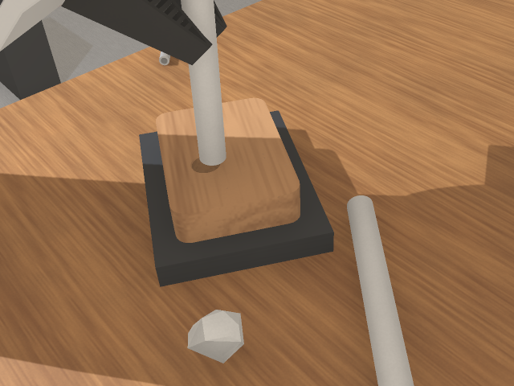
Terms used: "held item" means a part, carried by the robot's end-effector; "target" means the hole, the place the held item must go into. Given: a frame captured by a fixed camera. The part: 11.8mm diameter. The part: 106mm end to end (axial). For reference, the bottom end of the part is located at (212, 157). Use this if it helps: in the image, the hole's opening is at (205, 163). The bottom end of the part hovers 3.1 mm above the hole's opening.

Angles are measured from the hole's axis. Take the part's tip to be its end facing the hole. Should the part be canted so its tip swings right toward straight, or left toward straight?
Right

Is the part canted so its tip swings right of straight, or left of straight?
Left

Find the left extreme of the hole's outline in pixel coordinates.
(191, 165)

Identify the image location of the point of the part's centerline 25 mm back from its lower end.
(208, 109)

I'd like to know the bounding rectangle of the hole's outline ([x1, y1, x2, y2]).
[191, 155, 219, 172]

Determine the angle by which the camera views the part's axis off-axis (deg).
52

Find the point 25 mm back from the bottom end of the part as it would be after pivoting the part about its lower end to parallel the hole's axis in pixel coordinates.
(206, 108)

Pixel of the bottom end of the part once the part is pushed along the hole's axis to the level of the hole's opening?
(213, 162)
